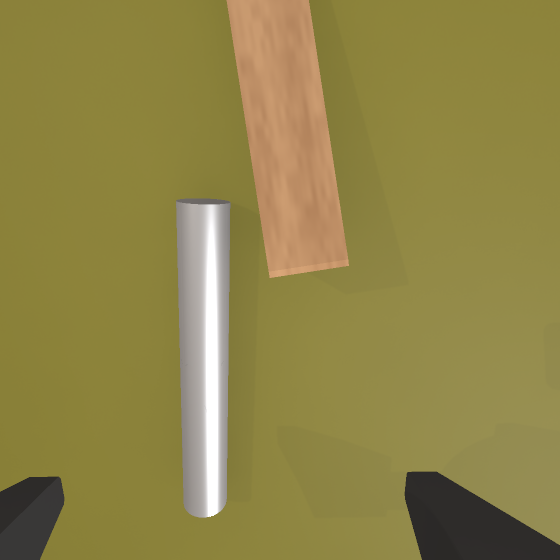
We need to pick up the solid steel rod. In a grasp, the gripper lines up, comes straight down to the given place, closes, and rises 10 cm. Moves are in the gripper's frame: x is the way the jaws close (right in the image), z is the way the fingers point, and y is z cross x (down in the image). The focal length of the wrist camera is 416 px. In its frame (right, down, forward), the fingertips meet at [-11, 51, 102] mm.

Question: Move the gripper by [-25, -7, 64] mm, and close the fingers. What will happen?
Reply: It's held firmly, and lifts cleanly.

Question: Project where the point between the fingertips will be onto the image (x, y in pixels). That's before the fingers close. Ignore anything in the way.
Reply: [183, 344]

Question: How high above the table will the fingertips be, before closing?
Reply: 8 mm

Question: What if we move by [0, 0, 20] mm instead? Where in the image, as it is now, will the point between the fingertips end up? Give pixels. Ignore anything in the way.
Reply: [241, 433]
